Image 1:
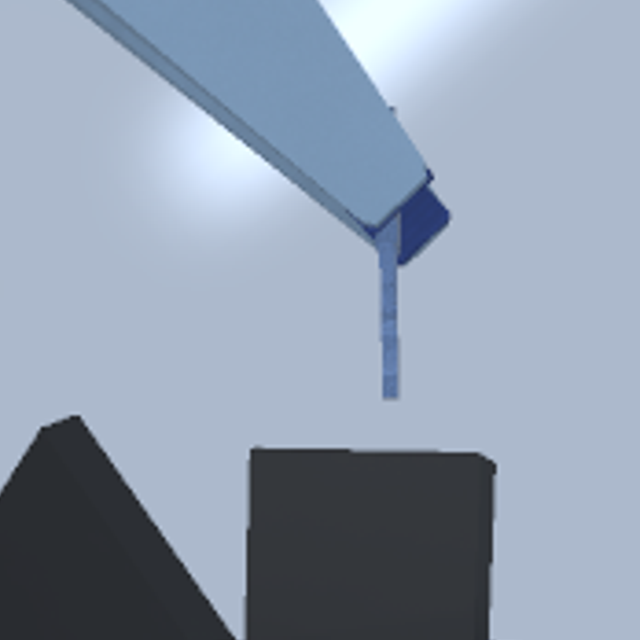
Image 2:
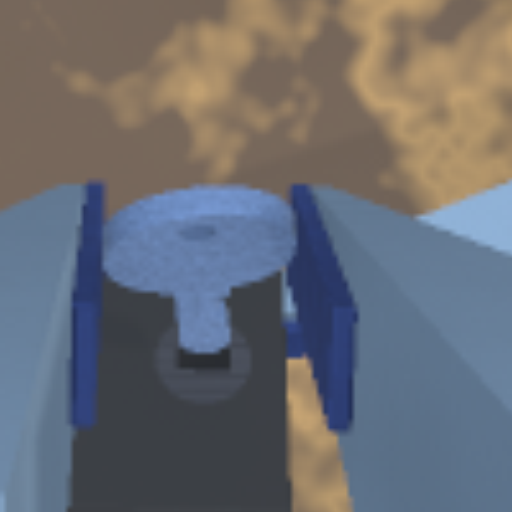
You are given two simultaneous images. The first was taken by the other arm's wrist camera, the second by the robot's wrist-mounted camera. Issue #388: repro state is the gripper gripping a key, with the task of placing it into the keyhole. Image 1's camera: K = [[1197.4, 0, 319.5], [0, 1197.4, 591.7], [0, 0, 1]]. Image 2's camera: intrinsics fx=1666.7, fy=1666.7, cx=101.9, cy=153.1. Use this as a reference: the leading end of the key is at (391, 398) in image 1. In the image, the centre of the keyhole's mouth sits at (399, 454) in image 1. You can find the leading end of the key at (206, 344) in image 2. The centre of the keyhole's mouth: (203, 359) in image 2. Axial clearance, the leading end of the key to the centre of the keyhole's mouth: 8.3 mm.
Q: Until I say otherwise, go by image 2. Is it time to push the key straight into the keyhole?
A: Not yet. Swing the key's back end 4 deg to the right and 4 deg further from the camera, pivoting on its leading end. Roll it 6 deg clockwise, as seen from its back end. Move the key 0.15 cm further from the camera. Then slide it straight in.
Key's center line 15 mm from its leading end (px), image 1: (388, 298)
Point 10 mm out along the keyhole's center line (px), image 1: (401, 386)
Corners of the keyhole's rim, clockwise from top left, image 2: (175, 348), (230, 349), (231, 370), (175, 369)
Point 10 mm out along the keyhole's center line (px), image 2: (207, 327)
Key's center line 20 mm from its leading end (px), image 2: (202, 285)
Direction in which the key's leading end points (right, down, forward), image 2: [0.08, 0.44, 0.89]
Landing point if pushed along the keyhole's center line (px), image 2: (203, 370)
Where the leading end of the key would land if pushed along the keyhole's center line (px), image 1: (389, 453)
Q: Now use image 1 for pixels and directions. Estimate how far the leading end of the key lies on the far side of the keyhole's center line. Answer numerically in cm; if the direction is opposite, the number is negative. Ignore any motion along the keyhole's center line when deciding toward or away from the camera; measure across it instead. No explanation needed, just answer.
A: 0.03
